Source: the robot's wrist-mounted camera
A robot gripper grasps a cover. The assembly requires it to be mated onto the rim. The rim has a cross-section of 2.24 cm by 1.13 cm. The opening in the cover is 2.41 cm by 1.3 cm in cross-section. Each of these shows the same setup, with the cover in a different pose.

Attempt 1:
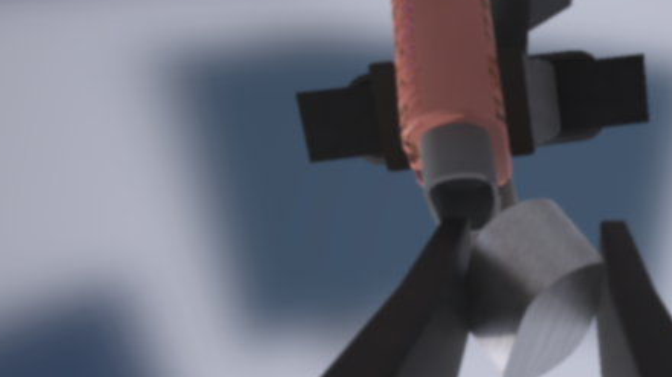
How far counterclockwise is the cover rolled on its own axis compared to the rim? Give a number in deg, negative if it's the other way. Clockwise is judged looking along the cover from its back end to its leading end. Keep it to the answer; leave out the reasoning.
-23
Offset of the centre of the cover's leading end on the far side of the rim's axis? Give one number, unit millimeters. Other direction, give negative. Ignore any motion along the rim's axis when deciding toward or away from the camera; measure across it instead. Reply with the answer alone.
-2.4
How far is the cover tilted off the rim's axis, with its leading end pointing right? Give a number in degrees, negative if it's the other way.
-25
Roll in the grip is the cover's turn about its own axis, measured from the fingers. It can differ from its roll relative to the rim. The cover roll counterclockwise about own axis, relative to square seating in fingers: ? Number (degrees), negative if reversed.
-18
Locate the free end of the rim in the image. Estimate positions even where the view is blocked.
(465,207)
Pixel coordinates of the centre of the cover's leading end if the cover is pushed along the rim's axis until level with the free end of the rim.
(498,196)

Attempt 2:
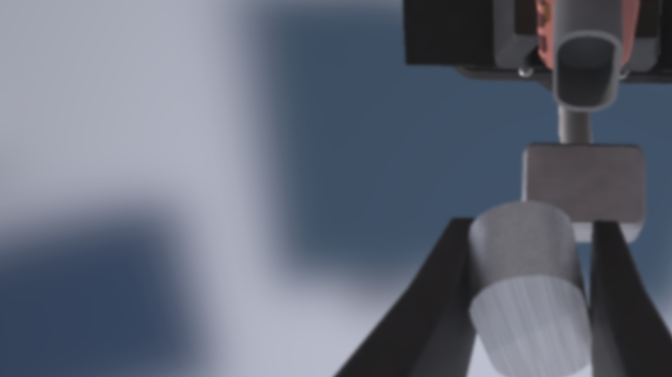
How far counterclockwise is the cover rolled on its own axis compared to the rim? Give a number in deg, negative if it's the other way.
+8
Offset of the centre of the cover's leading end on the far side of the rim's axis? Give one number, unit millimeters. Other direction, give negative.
+2.6
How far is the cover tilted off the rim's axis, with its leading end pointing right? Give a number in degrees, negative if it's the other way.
-6
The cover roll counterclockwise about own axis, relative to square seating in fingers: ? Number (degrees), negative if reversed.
+9
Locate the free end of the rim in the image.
(586,74)
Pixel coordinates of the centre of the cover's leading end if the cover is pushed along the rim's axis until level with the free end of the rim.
(535,82)

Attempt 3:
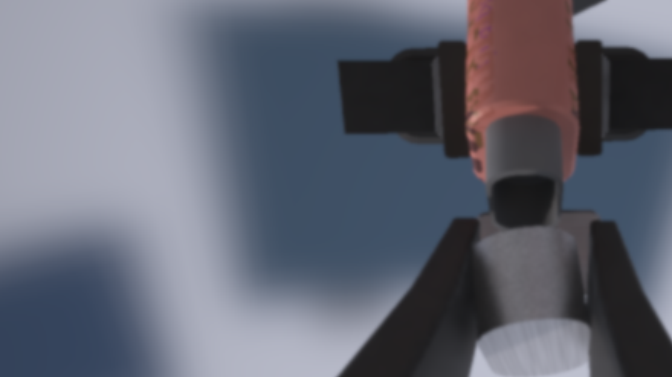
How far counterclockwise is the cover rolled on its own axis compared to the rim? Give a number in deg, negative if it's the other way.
+5
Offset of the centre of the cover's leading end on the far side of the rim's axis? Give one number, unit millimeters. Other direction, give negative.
+4.6
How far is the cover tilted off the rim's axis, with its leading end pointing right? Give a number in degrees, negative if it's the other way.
-5
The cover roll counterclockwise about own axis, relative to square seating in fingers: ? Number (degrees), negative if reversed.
+4
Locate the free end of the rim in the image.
(525,204)
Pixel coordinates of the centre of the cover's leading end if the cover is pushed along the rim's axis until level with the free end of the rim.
(526,216)
